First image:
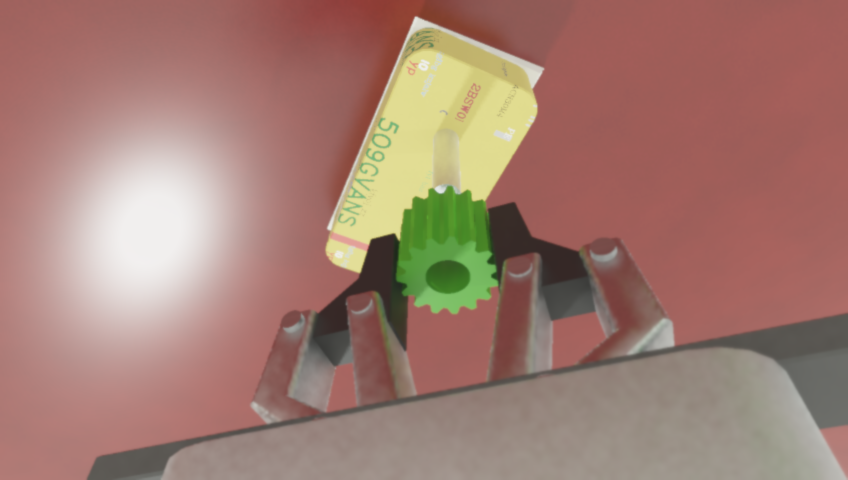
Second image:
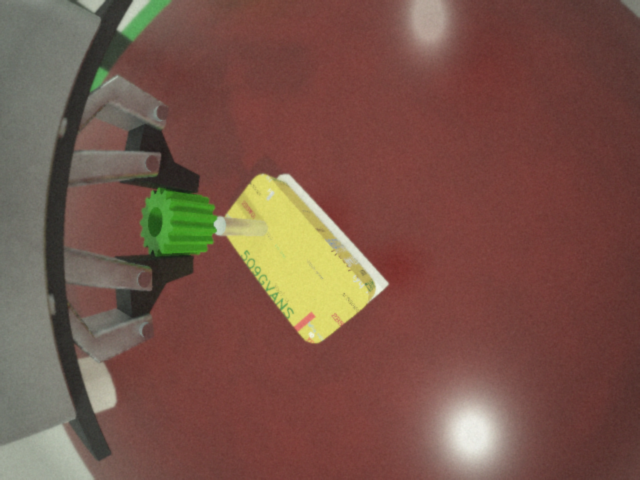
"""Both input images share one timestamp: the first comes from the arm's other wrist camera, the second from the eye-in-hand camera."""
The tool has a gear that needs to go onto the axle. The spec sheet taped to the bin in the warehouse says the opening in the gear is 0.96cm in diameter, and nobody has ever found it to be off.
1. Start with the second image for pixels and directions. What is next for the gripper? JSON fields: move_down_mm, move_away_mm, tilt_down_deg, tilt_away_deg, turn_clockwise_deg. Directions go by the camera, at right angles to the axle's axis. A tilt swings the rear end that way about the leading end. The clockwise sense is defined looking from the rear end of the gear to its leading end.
{"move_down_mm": 0.0, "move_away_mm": 0.0, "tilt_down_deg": 0, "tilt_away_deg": 0, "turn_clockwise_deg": 0}
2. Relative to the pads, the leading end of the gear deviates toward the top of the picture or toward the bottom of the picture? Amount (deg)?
0 degrees
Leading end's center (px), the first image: (446, 224)
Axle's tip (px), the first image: (446, 196)
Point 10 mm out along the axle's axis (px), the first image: (446, 220)
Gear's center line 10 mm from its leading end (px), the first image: (447, 251)
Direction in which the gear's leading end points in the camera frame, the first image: [0.02, -0.62, 0.79]
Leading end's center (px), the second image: (197, 224)
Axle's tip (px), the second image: (219, 225)
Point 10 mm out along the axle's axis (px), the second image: (200, 224)
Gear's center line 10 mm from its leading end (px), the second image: (176, 223)
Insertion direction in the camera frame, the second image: [0.38, 0.00, 0.92]
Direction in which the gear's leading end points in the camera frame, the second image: [0.38, 0.00, 0.92]
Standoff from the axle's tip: 11.7 mm
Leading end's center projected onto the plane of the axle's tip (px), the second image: (219, 225)
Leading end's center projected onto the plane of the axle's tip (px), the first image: (446, 196)
